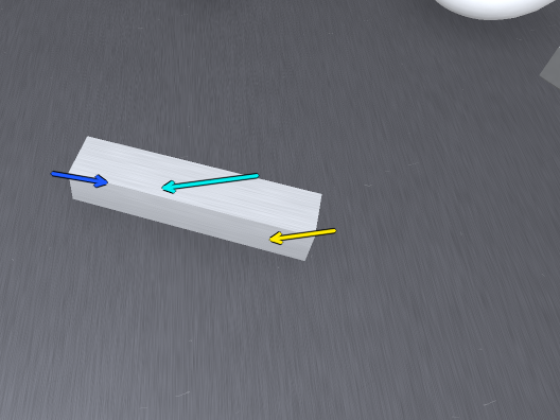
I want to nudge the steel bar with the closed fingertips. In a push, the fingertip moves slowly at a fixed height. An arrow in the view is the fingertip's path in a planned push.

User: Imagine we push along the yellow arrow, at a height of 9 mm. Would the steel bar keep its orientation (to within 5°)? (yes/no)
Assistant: no
